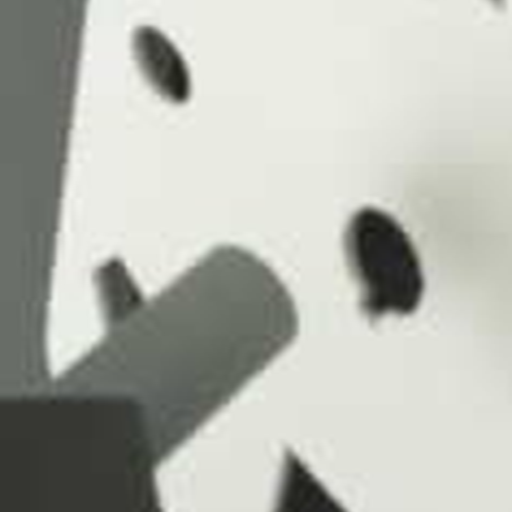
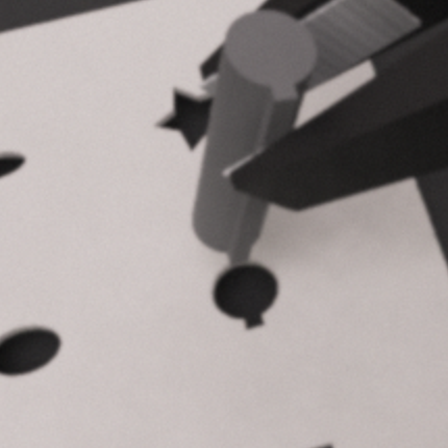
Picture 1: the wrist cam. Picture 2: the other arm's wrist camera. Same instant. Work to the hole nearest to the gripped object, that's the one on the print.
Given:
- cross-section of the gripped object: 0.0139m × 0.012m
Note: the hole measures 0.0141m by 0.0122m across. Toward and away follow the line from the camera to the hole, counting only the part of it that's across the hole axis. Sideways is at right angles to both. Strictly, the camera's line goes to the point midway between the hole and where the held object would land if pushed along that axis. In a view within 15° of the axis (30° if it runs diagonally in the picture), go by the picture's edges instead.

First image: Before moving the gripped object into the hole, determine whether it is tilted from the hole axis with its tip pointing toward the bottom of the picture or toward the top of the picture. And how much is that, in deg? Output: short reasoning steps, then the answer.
Tip at (250, 296)
10 mm back along its center line: (184, 354)
If it were straight, that would be at (167, 329)
The difference has a component of 28.8 px toward the bottom of the picture
At about 11.1 px/mm, that's 28.8 / 11.1 = 2.6 mm
Its back end leans asin(2.6 / 10) = 15° that way, so its tip points toward the top of the picture
Answer: 15° up

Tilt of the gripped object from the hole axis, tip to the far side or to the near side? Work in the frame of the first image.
far side

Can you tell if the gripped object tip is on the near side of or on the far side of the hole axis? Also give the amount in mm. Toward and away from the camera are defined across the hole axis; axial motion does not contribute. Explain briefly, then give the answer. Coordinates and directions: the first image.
The first image: tip at (250, 296), hole at (380, 263)
The second image: tip at (227, 221), hole at (245, 288)
Let g be the gap along the axis, d the offset away from the first image's camera, and s the offset downward in the first image
s ≈ -1.7 mm
In the first image it looks 13.0 mm out along the axis: 0.79 g + 0.61 d = 13.0
In the second image it looks 11.7 mm out along the axis: 0.47 g - 0.68 d - 0.56 s = 11.7
Solving: g = 18.7 mm, d = -2.9 mm
Answer: 2.9 mm to the near side

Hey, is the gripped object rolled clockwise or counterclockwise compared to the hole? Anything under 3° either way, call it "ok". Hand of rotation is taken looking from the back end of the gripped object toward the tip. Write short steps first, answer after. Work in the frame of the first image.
Across its tip, its midline runs from (203, 266) to (299, 328)
Matched to the hole, that would run from (203, 265) to (299, 329)
So it's rolled about 1° counterclockwise
Answer: ok
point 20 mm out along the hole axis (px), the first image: (232, 323)
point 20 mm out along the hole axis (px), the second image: (228, 235)
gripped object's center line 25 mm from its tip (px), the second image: (246, 146)
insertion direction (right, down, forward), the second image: [-0.01, 0.43, 0.90]
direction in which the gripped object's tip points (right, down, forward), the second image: [-0.28, 0.38, 0.88]
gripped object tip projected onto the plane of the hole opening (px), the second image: (243, 272)
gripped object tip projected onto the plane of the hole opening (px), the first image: (389, 240)
